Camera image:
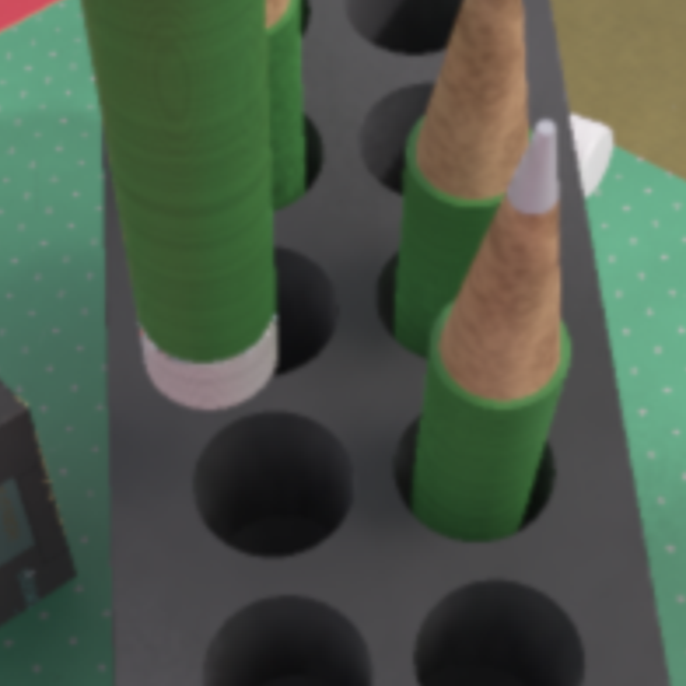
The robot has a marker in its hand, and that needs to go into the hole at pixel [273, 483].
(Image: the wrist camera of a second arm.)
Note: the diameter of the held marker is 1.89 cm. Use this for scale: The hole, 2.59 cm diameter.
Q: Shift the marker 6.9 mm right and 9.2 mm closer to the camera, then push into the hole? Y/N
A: No. Tilt the marker's rear end 3° closer to the camera, pivoting on its leading end. Then make that move, and guide it straight in.
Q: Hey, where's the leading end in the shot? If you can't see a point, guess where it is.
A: (211, 357)
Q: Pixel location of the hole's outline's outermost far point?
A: (263, 411)
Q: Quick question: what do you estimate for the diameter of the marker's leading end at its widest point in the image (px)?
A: 116 px
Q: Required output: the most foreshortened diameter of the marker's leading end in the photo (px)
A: 97 px
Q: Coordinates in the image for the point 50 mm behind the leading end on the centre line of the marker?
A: (184, 103)
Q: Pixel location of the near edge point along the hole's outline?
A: (284, 557)
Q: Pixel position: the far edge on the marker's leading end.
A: (205, 309)
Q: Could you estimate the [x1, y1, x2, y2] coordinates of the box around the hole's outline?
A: [193, 411, 354, 558]
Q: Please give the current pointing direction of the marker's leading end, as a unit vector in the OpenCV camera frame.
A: [-0.01, 0.42, 0.91]
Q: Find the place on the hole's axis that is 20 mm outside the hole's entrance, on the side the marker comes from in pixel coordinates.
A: (268, 424)
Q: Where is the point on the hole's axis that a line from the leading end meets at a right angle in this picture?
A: (266, 406)
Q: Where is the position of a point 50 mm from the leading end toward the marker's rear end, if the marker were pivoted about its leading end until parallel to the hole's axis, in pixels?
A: (173, 126)
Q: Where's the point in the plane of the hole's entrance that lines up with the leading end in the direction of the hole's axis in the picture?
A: (224, 437)
